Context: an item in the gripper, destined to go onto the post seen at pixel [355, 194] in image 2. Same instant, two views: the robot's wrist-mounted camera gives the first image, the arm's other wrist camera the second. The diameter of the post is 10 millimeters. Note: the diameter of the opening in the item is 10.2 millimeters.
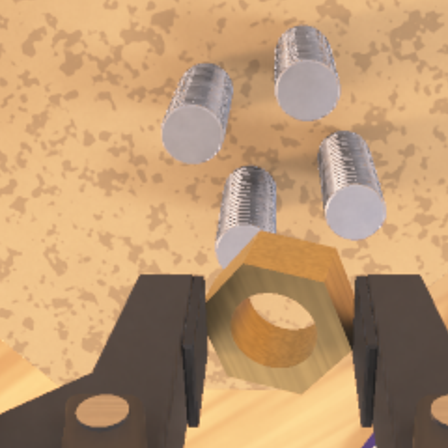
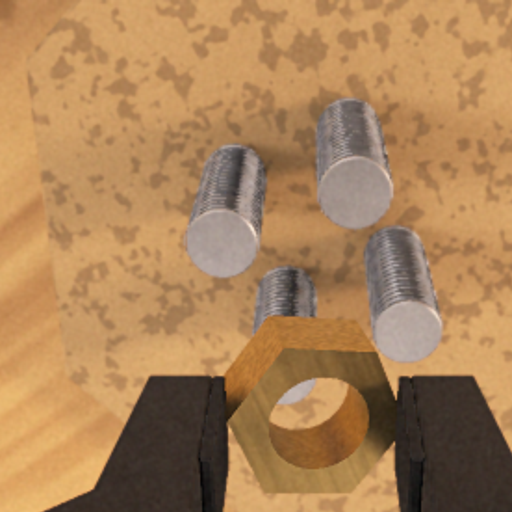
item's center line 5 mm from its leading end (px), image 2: [311, 408]
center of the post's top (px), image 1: [244, 252]
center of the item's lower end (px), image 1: [288, 294]
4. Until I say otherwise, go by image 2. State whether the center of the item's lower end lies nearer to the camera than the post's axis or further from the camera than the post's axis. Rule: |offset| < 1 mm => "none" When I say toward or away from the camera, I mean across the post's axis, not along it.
further
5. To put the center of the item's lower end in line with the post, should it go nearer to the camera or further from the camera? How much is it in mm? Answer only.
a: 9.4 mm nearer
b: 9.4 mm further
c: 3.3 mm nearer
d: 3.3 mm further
a
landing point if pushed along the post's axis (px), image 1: [286, 196]
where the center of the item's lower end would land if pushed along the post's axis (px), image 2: [303, 265]
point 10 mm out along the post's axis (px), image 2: [358, 222]
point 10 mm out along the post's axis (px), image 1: [242, 281]
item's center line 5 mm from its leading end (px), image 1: [279, 315]
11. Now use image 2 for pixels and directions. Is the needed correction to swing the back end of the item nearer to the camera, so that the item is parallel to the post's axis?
no
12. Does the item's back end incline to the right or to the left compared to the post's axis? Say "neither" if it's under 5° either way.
right
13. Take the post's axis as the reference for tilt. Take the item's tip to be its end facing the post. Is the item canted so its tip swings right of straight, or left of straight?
Left
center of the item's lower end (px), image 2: [301, 386]
